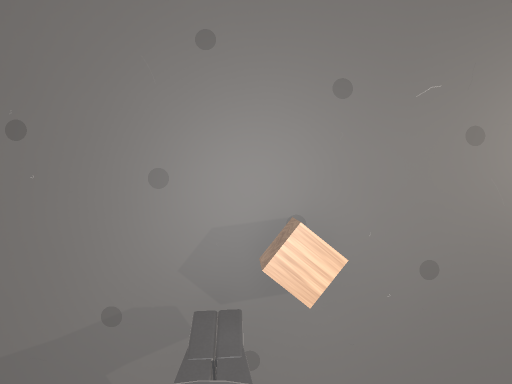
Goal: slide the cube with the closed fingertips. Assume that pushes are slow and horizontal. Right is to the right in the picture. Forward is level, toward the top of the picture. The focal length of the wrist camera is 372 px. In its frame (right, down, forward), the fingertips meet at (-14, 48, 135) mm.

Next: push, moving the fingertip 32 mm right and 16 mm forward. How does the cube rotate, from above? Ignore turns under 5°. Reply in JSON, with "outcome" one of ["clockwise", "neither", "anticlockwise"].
{"outcome": "anticlockwise"}

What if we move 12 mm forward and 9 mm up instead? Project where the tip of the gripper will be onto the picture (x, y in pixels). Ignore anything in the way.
(217, 299)

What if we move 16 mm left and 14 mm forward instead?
(173, 286)
